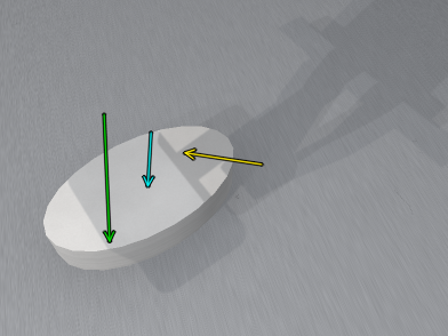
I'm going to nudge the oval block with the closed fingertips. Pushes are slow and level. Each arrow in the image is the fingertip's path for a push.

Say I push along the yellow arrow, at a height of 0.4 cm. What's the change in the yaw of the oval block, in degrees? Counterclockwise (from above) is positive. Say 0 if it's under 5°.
26
